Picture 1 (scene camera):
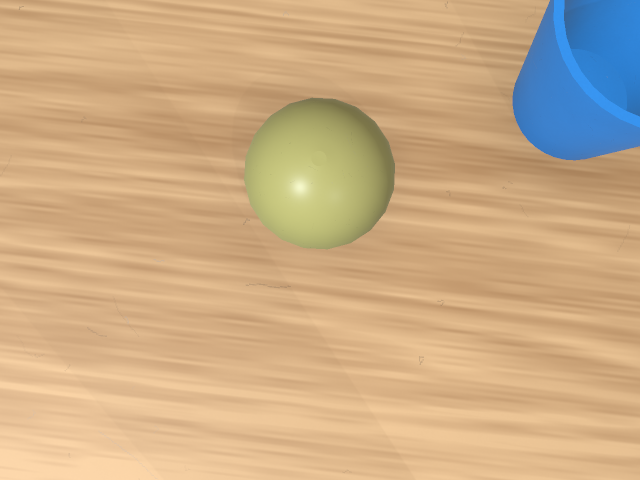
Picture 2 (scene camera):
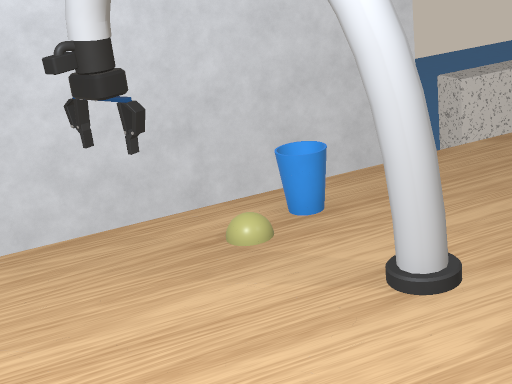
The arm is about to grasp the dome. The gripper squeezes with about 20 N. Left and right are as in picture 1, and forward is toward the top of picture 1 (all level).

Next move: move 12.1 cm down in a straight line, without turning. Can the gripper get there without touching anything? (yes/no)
yes
